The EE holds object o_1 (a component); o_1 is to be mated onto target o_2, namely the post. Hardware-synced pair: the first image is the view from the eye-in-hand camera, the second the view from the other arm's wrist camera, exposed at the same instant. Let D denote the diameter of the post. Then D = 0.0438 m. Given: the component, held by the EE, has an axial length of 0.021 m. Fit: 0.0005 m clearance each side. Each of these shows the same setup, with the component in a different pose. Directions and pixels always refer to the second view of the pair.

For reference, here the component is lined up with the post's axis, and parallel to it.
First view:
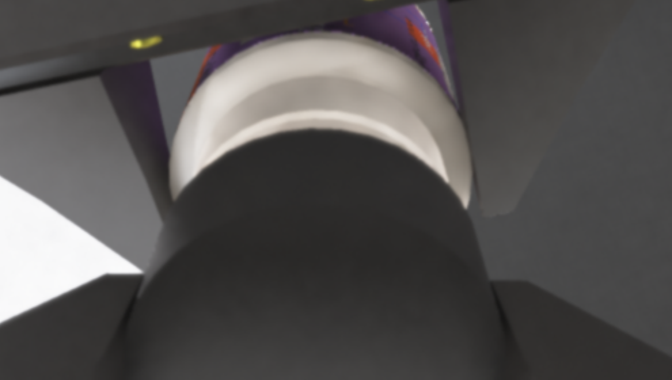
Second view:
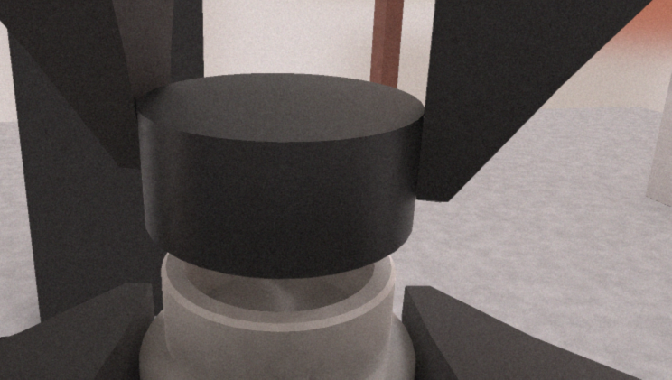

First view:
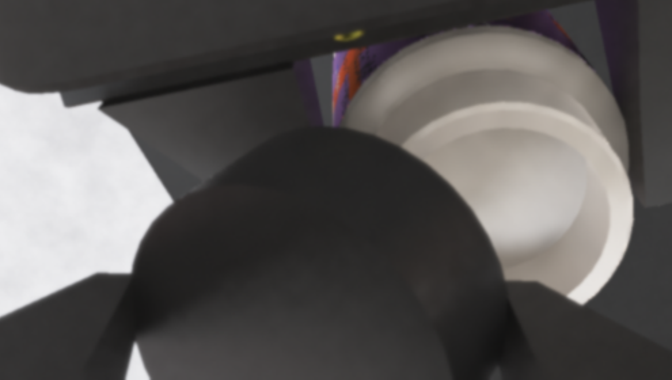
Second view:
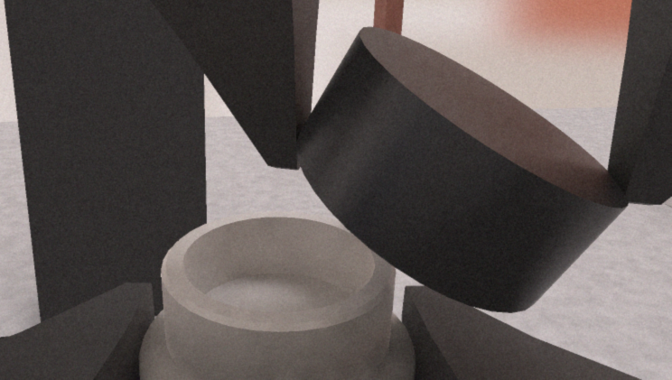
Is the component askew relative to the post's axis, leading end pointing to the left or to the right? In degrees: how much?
28 degrees left

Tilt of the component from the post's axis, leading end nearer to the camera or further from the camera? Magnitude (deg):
5 degrees further
